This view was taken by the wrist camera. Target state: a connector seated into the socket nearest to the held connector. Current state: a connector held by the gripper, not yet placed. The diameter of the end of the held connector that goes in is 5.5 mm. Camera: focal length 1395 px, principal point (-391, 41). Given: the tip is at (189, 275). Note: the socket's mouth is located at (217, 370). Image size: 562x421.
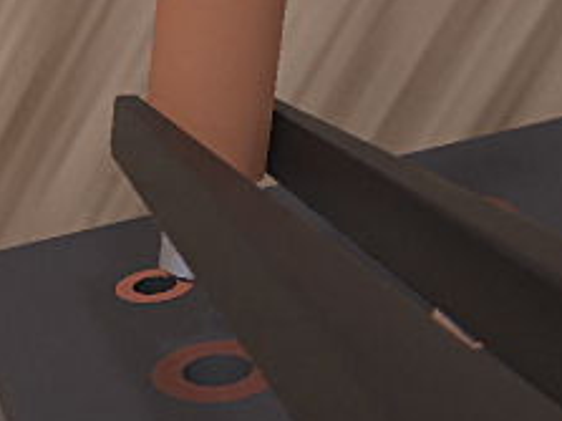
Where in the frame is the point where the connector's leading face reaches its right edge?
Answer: (210, 278)

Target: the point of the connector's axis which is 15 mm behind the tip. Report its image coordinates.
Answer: (206, 126)

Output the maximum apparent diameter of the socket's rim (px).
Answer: 71

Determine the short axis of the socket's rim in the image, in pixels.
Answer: 32

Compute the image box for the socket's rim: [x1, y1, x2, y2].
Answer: [182, 354, 253, 387]

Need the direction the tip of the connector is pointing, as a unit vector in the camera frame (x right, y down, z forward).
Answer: [0.00, 0.97, 0.25]

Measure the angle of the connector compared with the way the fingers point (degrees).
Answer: 90

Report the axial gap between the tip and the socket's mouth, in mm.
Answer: 7.9

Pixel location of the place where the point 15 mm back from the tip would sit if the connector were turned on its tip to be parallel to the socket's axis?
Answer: (155, 129)

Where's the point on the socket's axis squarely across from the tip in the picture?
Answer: (199, 293)

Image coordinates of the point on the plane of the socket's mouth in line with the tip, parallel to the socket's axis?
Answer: (206, 350)

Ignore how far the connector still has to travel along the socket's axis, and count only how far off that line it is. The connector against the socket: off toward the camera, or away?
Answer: away

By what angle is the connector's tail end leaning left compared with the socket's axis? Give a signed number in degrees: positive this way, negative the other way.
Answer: -17

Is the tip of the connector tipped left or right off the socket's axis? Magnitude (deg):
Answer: 17° left

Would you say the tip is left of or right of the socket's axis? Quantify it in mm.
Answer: 0.6 mm left

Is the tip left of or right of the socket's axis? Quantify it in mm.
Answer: 0.6 mm left
